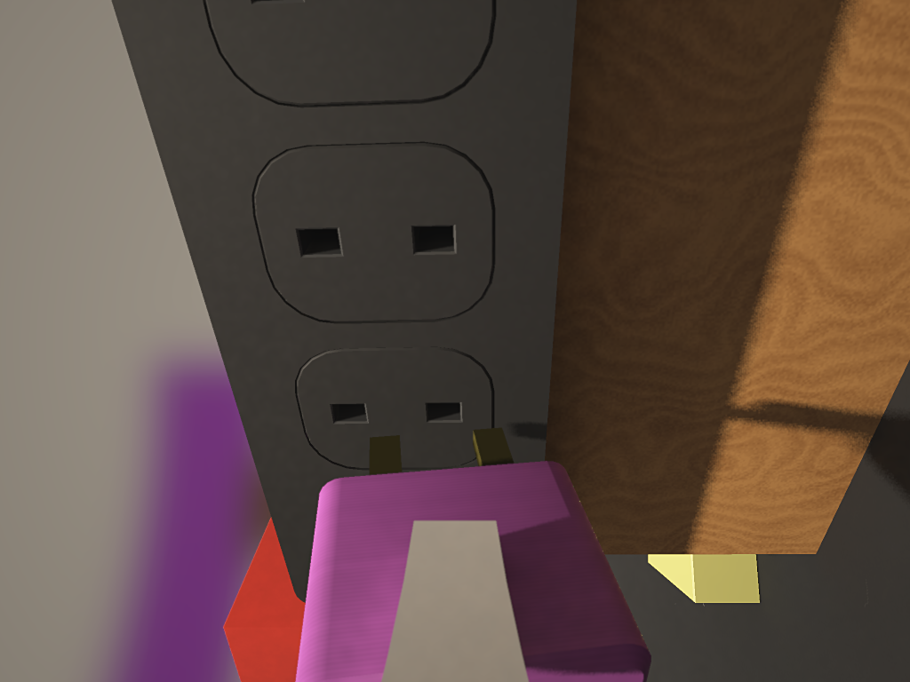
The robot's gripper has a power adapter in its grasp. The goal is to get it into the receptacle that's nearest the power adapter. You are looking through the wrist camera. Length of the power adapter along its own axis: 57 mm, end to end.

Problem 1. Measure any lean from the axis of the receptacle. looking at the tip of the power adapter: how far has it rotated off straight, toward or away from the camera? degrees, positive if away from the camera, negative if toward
+7°
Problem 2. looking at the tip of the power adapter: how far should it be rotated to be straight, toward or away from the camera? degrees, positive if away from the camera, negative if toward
-7°
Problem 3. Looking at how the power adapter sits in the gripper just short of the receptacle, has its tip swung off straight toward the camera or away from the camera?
Its tip has swung 7° away from the camera.
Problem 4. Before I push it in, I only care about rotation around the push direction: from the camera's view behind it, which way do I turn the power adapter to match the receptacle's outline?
Counterclockwise
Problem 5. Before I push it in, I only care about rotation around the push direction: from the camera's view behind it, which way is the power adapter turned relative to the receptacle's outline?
Clockwise
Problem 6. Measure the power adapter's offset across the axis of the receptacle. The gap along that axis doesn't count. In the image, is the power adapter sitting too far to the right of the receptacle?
Yes
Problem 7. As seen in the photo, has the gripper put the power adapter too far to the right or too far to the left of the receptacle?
It has put it too far to the right.
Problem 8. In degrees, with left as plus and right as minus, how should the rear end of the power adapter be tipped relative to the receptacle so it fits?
+8°
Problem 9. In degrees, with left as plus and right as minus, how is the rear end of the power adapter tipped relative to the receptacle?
-8°
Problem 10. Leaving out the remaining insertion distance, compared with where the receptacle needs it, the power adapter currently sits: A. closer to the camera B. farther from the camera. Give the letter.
A
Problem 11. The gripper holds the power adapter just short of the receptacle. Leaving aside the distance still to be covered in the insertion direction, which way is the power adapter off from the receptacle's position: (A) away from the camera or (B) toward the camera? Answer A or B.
B
